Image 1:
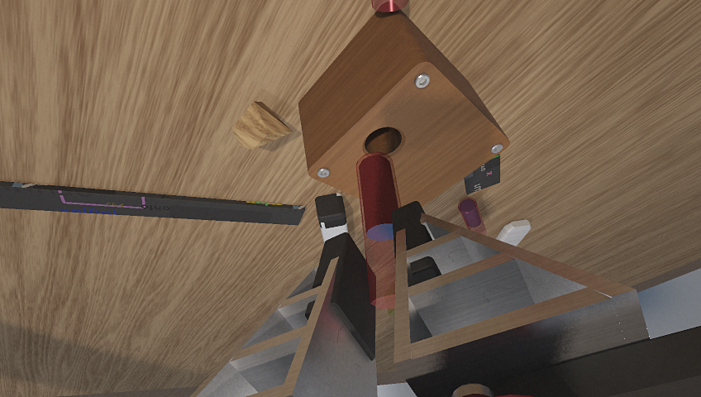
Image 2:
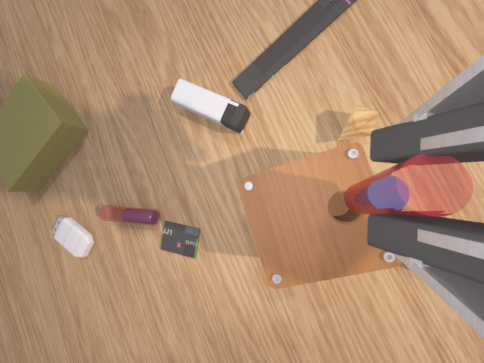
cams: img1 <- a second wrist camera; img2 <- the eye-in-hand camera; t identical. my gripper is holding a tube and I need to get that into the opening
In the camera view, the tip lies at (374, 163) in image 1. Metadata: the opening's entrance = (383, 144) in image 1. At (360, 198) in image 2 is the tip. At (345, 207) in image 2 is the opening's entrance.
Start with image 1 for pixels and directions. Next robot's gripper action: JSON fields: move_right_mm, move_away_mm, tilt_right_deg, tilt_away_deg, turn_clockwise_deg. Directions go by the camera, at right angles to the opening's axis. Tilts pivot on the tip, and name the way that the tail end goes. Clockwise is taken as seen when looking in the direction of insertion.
{"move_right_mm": 5.7, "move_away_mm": 2.4, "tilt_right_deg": 7, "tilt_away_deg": -2, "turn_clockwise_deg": 0}
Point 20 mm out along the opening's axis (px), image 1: (398, 183)
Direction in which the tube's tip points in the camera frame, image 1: [-0.08, -0.83, 0.56]
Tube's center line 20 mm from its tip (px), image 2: (377, 195)
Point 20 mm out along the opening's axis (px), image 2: (358, 212)
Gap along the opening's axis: 9.6 mm
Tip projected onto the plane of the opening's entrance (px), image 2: (354, 197)
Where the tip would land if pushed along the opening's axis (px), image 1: (368, 144)
